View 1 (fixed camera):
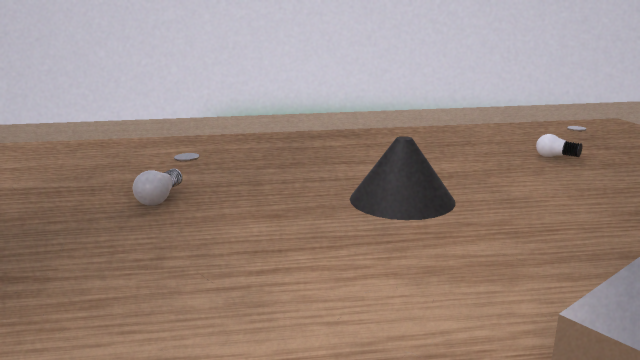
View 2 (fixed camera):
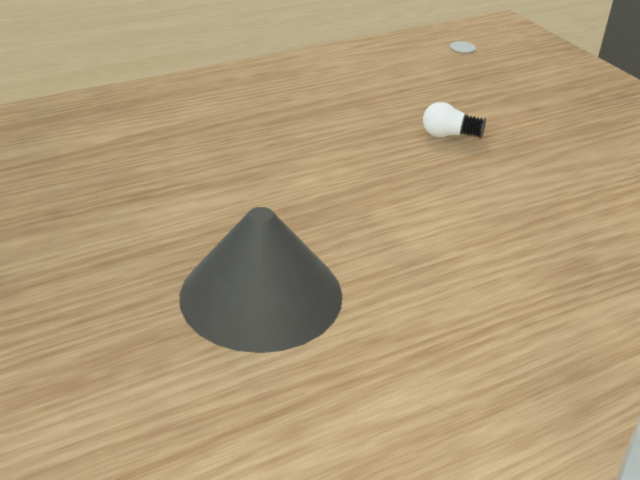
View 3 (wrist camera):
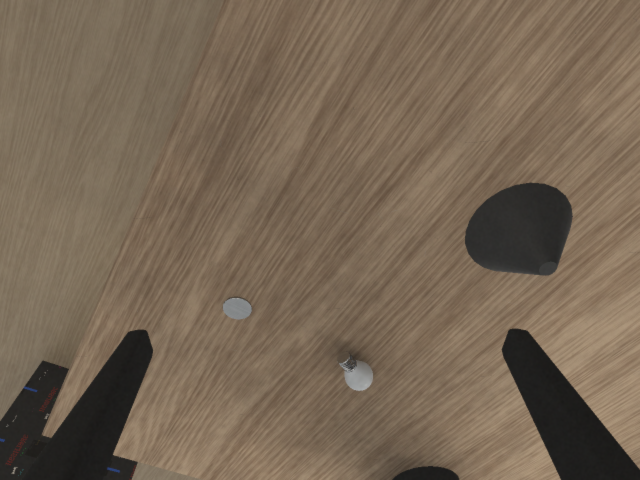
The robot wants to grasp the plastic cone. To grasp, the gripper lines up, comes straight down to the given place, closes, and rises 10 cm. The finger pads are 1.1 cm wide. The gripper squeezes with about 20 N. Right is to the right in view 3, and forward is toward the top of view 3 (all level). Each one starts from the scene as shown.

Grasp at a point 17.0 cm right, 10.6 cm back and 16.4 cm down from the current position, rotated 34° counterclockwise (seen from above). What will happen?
The fingers miss it, and close on air.

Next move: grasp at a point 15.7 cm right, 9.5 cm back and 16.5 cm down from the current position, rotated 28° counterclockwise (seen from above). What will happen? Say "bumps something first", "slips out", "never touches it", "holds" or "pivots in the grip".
slips out

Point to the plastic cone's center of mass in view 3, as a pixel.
(525, 240)
